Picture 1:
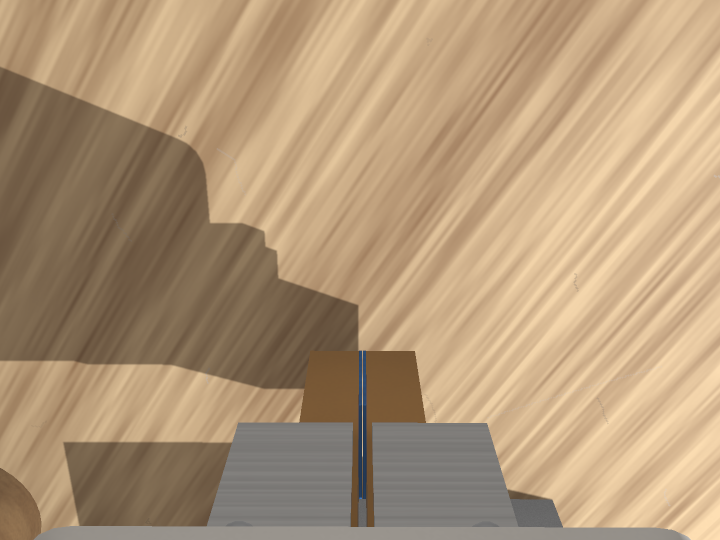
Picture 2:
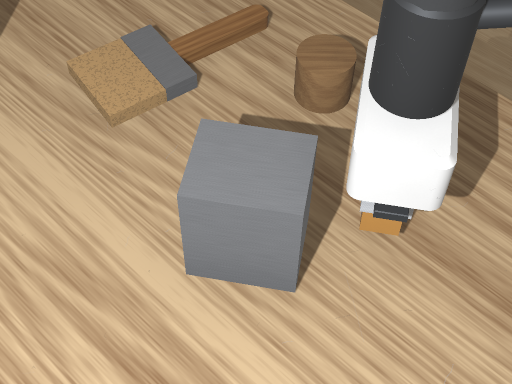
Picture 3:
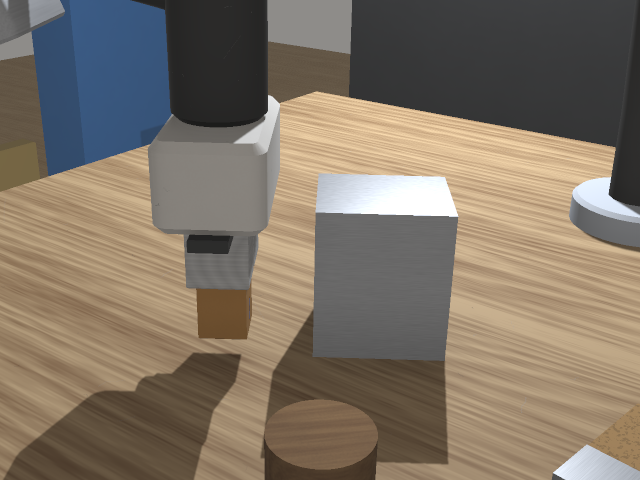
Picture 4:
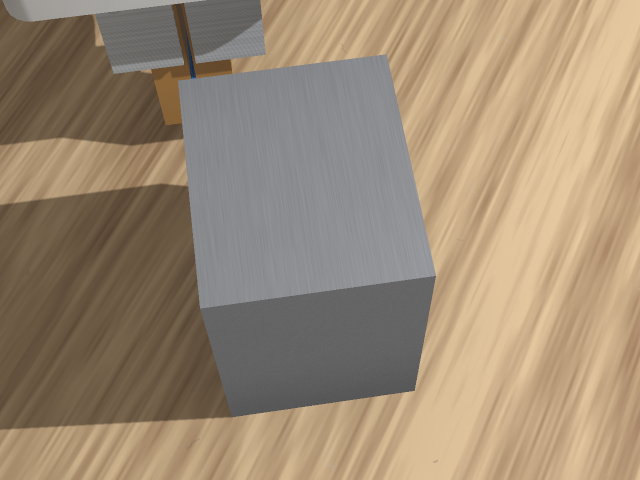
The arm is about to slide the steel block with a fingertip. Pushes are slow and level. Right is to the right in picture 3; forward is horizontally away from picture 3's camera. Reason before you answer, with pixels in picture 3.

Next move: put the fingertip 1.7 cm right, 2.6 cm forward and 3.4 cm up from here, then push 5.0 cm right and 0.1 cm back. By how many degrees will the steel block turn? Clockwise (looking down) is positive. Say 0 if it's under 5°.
Center of mass: [380, 264]
Path: [262, 245] to [359, 248]
The line of the push goes through the center of mass.
That leaves almost no lever to turn it.
Answer: 0
